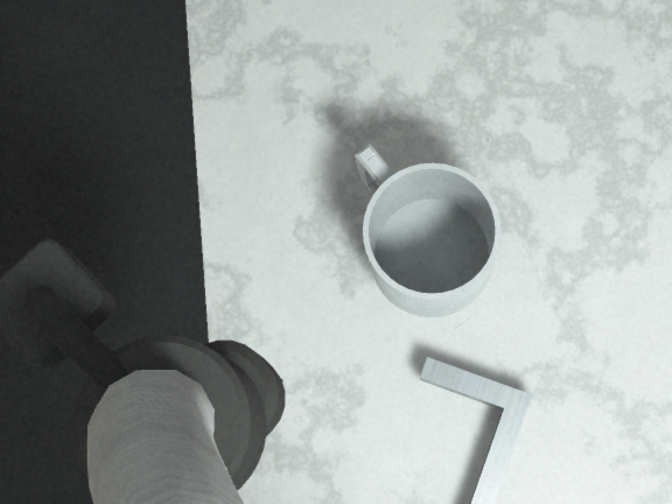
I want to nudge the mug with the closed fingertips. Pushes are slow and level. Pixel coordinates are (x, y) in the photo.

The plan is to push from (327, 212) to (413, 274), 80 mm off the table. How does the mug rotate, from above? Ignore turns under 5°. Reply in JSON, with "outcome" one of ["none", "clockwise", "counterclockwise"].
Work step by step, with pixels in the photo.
In the photo, it goes mostly right.
The center of mass is at (426, 238). Projected to the push's height, it's at (425, 228).
The push's line passes below the center of mass.
Pushing right, below the center of mass, turns it counterclockwise.
Answer: {"outcome": "counterclockwise"}
